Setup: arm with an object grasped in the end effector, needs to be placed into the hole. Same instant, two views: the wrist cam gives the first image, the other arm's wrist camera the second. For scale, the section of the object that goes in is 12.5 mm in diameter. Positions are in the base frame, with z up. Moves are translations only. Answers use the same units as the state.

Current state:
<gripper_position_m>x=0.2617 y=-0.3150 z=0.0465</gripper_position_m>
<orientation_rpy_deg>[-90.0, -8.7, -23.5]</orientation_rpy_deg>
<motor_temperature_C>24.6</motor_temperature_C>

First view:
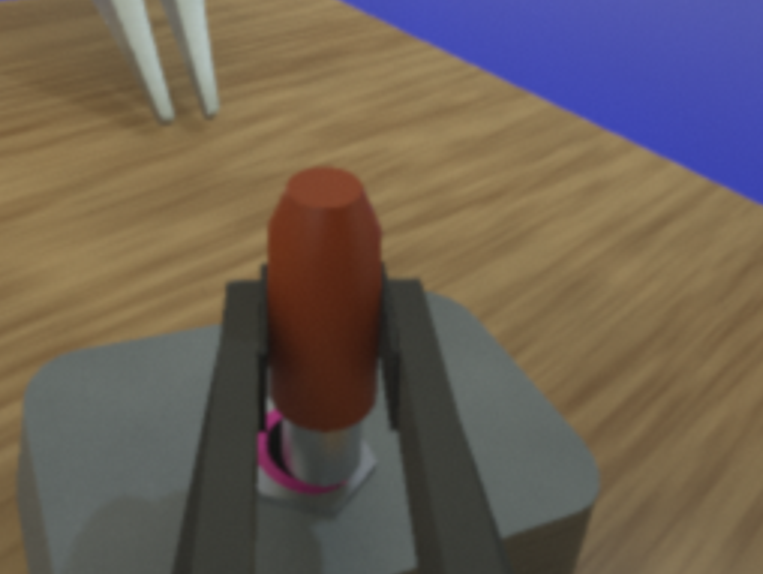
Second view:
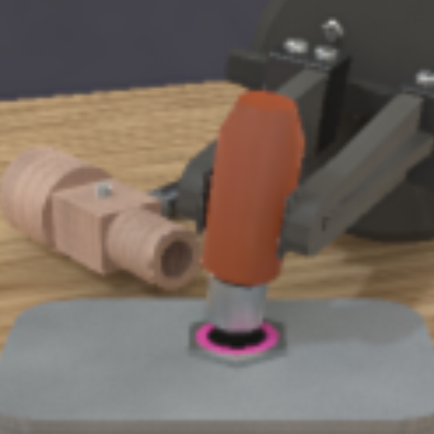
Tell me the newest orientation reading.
[-90.0, -8.7, -23.5]

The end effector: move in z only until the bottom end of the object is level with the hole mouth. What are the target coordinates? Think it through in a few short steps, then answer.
Now at x=0.2617 y=-0.3150 z=0.0465
Move by x=0.0000 y=0.0000 z=-0.0008
x: 0.2617 + 0.0000 = 0.2617
y: -0.3150 + 0.0000 = -0.3150
z: 0.0465 - 0.0008 = 0.0457
Answer: x=0.2617 y=-0.3150 z=0.0457
